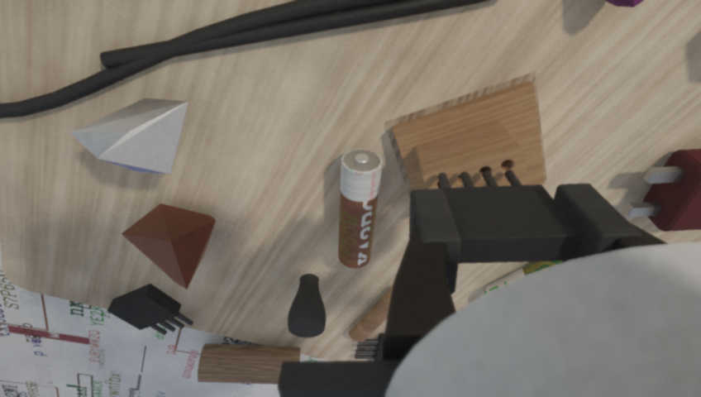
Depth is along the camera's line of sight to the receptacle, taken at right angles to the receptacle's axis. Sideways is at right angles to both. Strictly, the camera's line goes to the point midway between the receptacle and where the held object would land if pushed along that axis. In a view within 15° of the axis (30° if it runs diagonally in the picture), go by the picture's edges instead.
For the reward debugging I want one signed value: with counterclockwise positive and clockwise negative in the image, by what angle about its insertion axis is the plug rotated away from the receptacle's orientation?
-17°

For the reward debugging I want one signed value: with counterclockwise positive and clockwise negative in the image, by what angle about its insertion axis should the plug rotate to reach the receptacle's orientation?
17°

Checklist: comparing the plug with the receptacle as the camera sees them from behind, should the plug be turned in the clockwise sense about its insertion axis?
No

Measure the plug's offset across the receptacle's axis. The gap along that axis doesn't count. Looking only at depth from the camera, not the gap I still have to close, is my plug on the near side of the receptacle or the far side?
It's on the near side.
